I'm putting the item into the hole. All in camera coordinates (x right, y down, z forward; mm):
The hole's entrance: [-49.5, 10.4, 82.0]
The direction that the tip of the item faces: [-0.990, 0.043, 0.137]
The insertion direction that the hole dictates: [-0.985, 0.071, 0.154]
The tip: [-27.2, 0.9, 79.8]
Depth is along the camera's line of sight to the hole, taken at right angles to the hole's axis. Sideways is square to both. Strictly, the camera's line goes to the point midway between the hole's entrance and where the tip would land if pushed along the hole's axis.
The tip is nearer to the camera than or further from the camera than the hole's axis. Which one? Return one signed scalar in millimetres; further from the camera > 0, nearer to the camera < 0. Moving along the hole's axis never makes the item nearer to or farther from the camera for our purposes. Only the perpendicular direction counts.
1.0

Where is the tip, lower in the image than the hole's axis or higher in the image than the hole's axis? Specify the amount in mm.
Higher, 8.0 mm

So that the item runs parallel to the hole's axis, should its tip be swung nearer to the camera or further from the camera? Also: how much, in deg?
Further, 1 degree

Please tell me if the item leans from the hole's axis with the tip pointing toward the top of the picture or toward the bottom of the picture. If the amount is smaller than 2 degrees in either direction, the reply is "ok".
ok
